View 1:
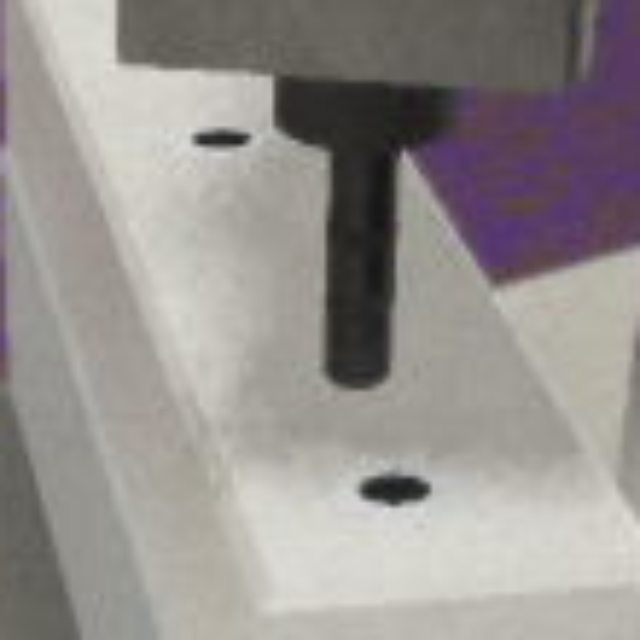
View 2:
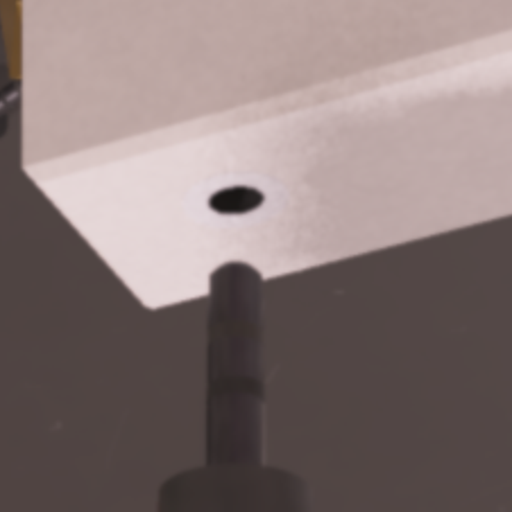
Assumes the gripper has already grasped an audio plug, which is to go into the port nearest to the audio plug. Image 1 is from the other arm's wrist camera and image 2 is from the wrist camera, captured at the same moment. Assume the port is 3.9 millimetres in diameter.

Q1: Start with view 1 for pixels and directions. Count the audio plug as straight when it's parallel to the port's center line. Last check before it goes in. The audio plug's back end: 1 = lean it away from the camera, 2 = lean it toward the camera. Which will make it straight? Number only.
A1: 1
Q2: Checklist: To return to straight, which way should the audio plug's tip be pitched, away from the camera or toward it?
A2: The tip should be pitched 5° toward the camera.
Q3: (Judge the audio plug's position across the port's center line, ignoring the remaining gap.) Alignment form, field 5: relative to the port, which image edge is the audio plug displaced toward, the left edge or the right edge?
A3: Left edge
